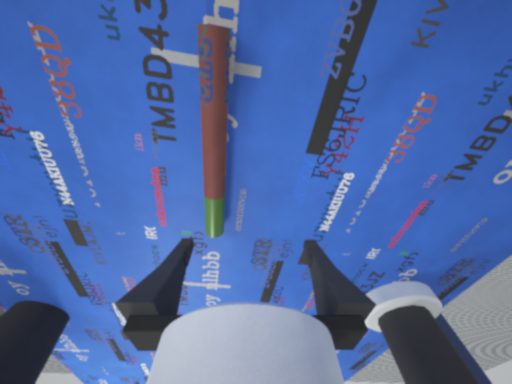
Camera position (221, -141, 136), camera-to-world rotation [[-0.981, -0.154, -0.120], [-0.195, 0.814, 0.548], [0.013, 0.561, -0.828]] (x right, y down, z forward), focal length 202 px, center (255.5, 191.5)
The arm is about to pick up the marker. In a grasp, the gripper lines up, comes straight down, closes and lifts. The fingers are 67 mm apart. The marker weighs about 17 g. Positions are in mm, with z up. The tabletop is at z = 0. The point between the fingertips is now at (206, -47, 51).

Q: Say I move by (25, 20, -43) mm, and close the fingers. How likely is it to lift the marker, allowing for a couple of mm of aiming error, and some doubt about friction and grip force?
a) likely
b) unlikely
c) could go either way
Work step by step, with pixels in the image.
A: Open fingertips: (174, 214) and (255, 215)
Their height above the table: 8 mm
Way in: clear.
The fingers overlap it by 8 mm from their tips.
Width at the pads: 16 mm
Once gripped, the pads press on it about 5° from head-on.
Weight: about 17 g
Center of mass: (214, 158), 51 mm horizontally from the middle of where it's gripped
The pads can hold that.
Answer: a
